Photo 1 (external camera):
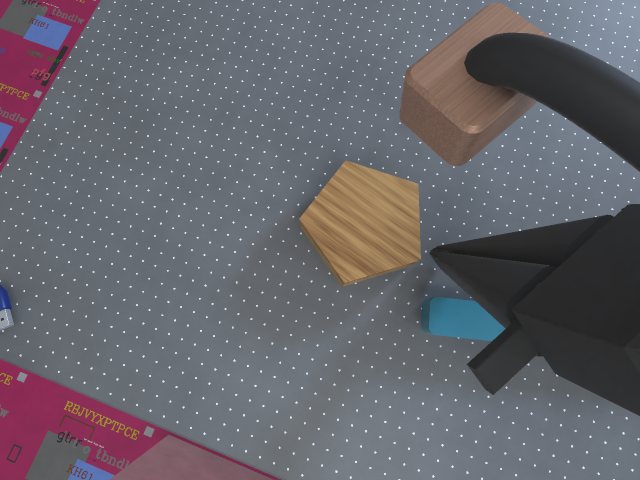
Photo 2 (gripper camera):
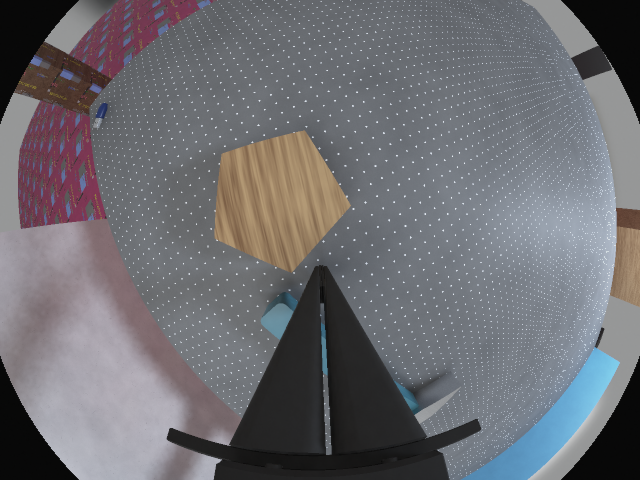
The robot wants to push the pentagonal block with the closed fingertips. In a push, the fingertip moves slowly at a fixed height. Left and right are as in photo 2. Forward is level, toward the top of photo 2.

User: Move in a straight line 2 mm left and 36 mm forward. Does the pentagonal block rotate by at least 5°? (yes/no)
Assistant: yes

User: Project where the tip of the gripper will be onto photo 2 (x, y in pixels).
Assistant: [317, 221]

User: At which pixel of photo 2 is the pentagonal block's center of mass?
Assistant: [277, 200]
